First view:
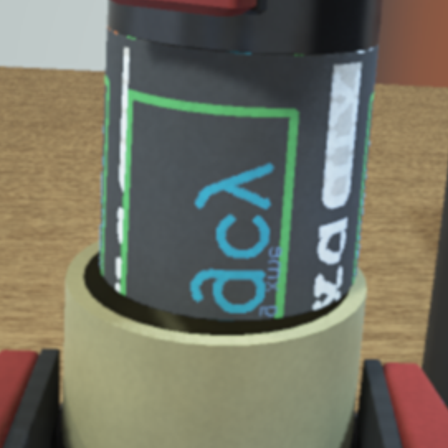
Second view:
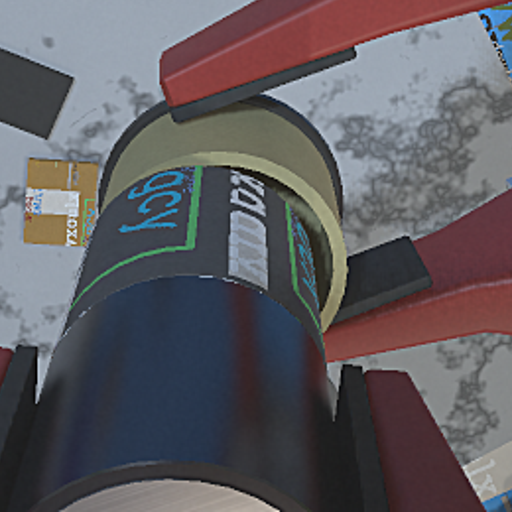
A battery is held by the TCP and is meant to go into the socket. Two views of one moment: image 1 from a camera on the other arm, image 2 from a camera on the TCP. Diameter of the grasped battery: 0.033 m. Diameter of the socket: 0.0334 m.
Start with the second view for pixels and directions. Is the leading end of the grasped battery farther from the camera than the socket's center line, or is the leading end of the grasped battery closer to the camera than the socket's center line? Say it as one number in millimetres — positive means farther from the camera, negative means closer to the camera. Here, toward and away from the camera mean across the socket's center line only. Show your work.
The second view: tip at [199, 269], socket at [218, 271]
The first view: tip at [229, 263], socket at [219, 272]
Let g be the gap along the axis, d the offset away from the second view's camera, and s the offset to the right in the second view
s ≈ -2.8 mm
In the second view it looks -0.1 mm out along the axis: 0.49 g + 0.87 d + 0.02 s = -0.1
In the first view it looks 1.2 mm out along the axis: 0.92 g + 0.16 d - 0.37 s = 1.2
Solving: g = 0.2 mm, d = -0.2 mm
Final answer: -0.2

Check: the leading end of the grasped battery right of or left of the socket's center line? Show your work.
Tip at [199, 269], socket at [218, 271]
Gap along the axis ≈ 0.1 mm
Pushed straight in, it lands at [199, 269]
Its miss has a component of 19.6 px left
Scale that way ≈ 6.92 px/mm
Offset = 19.6 / 6.92 = 2.8 mm
Final answer: Left
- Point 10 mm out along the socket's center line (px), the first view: [223, 197]
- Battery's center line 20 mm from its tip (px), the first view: [239, 114]
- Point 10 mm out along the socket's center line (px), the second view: [216, 308]
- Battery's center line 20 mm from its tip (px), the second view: [192, 349]
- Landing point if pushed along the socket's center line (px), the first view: [229, 264]

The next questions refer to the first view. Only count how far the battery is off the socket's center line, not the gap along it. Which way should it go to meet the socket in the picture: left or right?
Left

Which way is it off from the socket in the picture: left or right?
Right

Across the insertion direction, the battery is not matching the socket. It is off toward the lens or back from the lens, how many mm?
Back from the lens, 2.5 mm.

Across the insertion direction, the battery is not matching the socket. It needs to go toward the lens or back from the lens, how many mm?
Toward the lens, 2.5 mm.
